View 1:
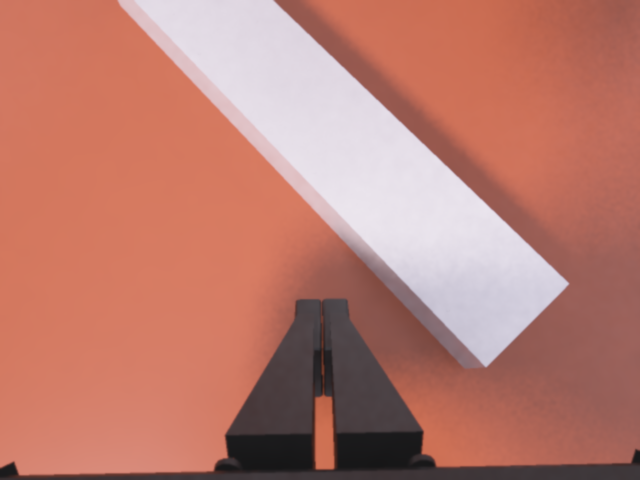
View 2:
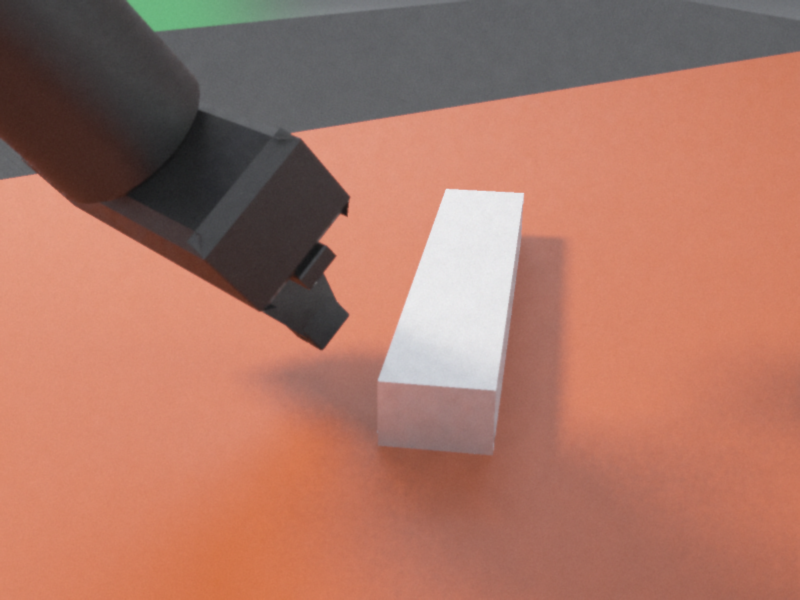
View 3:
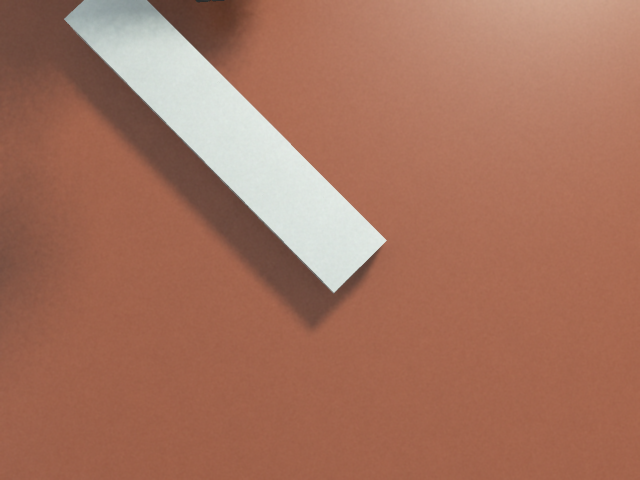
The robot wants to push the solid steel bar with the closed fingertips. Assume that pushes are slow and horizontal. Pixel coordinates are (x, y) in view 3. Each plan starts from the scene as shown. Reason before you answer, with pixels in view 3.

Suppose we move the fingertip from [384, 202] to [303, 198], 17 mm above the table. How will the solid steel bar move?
Center of mass: [226, 133]
Looking along the push, its line passes 33 mm left of the center of mass.
Pushing on the left turns it clockwise.
Answer: It slides, and turns clockwise by about 10° (seen from above).

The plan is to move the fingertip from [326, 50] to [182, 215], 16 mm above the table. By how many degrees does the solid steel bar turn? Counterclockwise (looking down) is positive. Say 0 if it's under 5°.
Center of mass: [226, 133]
Looking along the push, its line passes 12 mm left of the center of mass.
Pushing on the left turns it clockwise.
Answer: -38
